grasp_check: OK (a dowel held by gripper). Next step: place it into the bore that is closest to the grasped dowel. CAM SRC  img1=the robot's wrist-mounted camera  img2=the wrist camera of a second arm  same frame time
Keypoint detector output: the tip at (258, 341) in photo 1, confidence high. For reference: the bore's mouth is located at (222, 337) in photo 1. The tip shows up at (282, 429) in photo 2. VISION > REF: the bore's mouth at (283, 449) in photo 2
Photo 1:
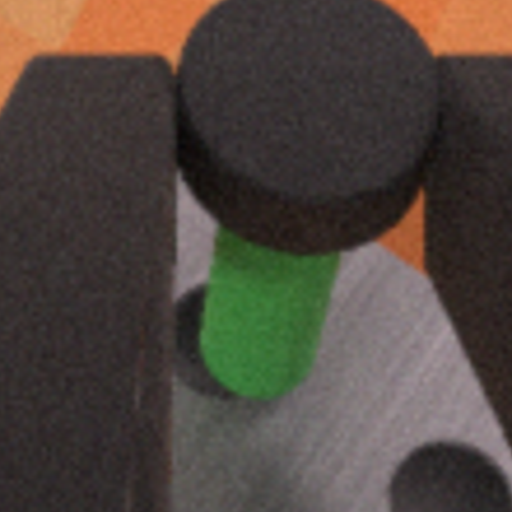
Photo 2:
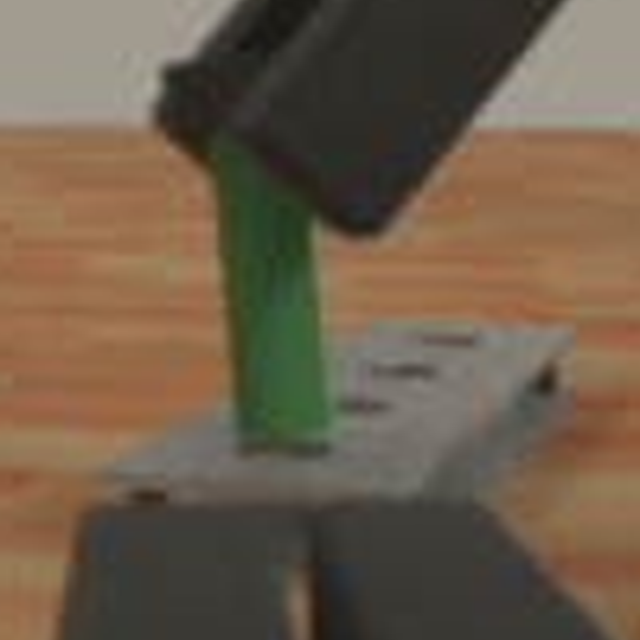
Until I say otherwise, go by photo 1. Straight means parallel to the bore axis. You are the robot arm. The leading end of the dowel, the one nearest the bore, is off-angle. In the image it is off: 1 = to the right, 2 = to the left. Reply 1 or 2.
2

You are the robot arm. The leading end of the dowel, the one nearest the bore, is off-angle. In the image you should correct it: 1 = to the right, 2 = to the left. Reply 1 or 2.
1

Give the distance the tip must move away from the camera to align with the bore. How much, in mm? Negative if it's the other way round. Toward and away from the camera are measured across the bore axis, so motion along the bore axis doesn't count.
1

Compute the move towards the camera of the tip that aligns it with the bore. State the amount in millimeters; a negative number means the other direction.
-1

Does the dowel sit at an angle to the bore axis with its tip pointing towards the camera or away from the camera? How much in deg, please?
4° towards

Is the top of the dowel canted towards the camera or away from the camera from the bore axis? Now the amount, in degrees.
4° away

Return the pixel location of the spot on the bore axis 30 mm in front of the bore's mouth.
(228, 212)

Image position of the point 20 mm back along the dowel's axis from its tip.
(277, 247)

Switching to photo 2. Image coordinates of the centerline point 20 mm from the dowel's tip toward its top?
(268, 276)

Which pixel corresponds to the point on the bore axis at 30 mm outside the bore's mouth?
(283, 215)

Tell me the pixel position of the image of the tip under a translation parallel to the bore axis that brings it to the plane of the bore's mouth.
(282, 443)

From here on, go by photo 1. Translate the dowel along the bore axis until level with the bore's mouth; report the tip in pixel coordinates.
(258, 347)

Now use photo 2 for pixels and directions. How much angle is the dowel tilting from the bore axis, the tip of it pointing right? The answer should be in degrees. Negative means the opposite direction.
5

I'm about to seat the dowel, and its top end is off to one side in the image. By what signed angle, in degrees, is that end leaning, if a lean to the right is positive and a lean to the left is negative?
-5°
